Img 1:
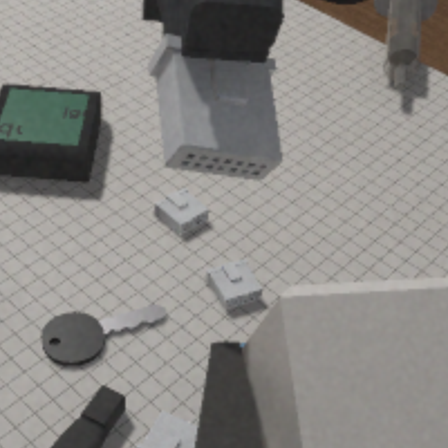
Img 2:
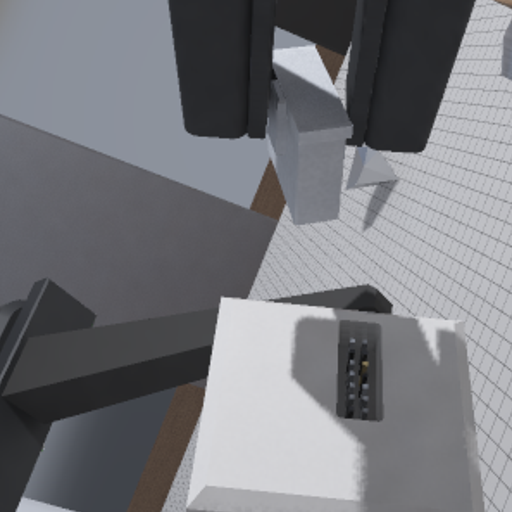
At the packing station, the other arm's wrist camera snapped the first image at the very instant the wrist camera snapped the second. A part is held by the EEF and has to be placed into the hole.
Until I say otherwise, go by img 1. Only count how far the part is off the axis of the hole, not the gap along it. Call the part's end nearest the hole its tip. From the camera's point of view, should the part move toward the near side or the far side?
Toward the far side.
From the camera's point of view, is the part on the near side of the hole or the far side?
The near side.
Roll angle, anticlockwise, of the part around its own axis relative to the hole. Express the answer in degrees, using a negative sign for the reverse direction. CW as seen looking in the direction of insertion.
18
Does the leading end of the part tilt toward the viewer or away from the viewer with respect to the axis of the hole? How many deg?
2 degrees away
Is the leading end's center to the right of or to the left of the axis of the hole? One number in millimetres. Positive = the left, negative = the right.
10.1
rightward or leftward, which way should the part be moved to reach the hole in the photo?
rightward
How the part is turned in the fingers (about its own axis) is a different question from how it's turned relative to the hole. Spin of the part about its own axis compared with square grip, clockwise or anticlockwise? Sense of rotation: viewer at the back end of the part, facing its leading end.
Anticlockwise
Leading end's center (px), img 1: (224, 165)
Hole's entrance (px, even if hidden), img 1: (316, 329)
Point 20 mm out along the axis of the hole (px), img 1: (298, 215)
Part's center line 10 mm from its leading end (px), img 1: (217, 104)
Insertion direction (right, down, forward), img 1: [0.10, 0.96, -0.25]
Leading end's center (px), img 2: (301, 182)
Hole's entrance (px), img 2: (360, 368)
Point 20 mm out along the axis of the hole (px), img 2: (378, 279)
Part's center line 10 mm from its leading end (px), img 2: (304, 129)
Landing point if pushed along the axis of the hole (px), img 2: (289, 285)
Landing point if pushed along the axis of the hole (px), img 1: (244, 310)
